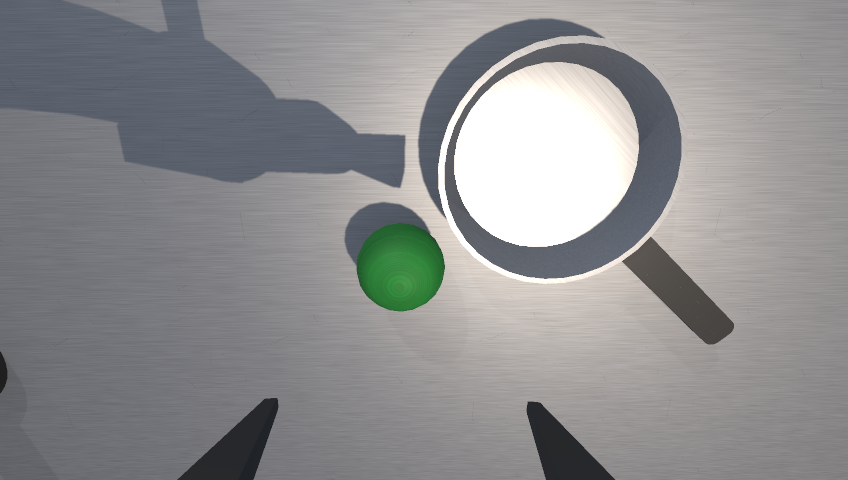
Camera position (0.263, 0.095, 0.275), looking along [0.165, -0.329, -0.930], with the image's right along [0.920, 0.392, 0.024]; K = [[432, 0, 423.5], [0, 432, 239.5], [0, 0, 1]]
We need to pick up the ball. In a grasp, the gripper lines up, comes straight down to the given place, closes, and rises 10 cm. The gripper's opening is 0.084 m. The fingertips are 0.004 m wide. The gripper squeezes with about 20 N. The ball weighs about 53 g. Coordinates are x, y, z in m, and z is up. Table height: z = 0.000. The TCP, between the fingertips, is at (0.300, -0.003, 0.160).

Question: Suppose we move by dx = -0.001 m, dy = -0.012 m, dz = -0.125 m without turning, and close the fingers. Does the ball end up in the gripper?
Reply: Yes.

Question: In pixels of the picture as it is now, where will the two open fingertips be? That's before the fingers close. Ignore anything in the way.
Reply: (330, 270) and (467, 273)

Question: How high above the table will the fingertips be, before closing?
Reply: 0.034 m
